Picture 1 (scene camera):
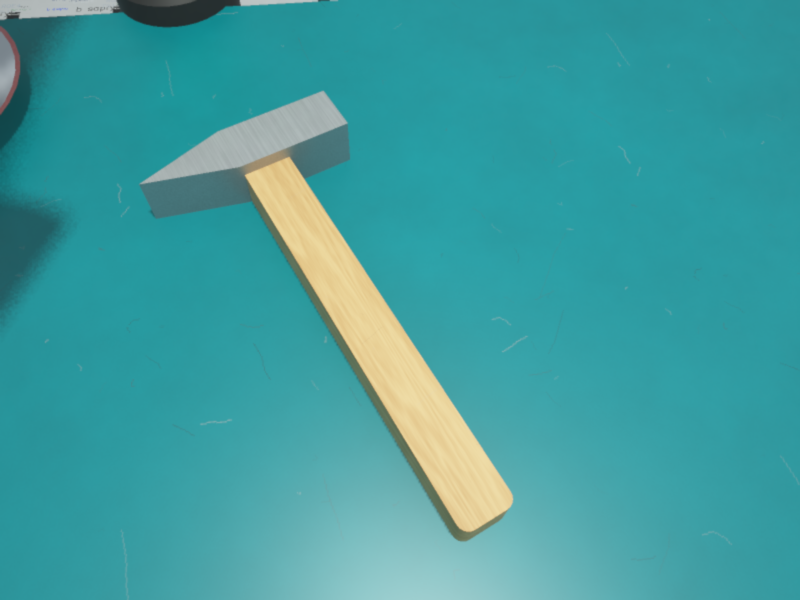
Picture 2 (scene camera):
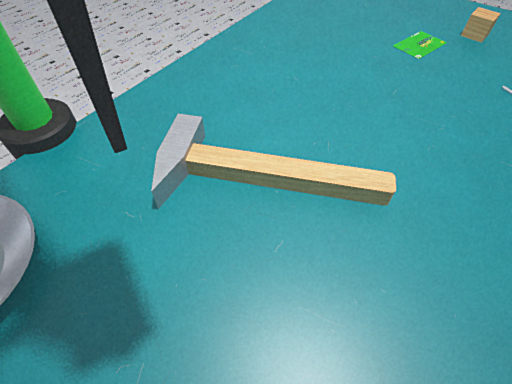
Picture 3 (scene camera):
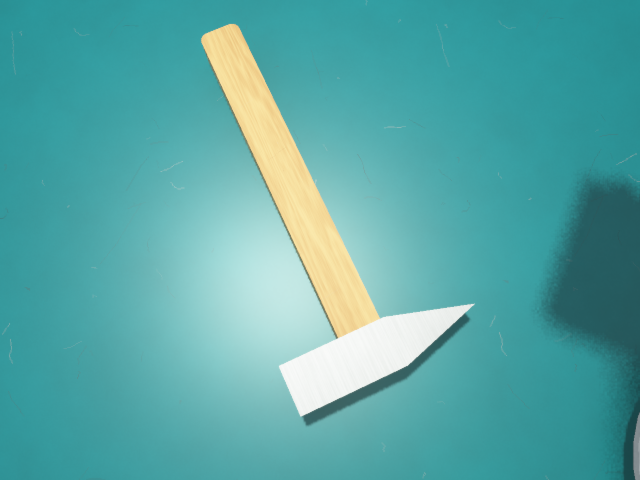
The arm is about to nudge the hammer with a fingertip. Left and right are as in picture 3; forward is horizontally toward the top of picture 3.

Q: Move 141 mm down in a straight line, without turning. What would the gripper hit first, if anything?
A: Nothing
